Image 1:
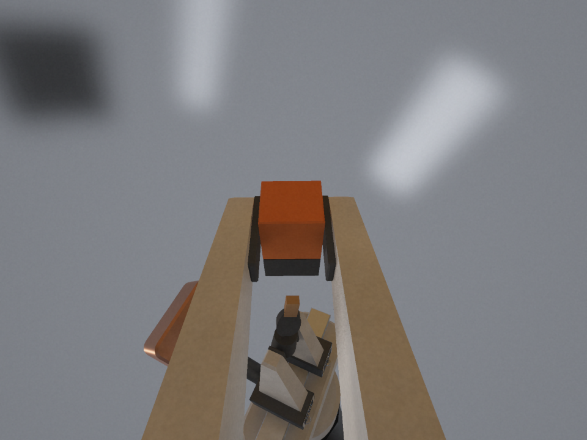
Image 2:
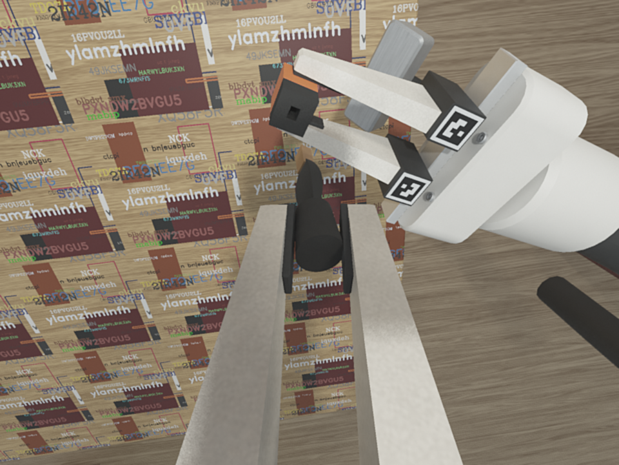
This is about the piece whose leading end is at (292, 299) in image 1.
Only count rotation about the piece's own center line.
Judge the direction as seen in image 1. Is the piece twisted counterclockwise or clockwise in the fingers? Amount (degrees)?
27 degrees counterclockwise
